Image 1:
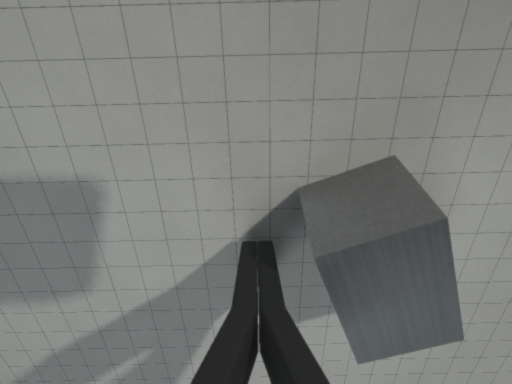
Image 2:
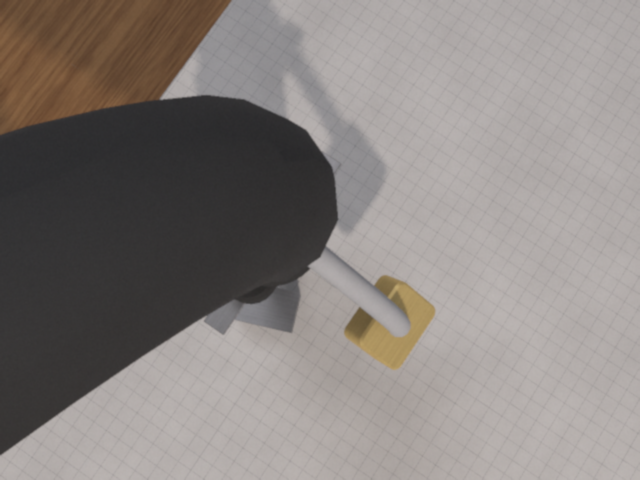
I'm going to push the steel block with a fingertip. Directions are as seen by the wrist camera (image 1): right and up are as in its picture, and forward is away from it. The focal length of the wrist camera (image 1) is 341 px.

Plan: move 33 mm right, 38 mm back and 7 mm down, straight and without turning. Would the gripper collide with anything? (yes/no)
yes
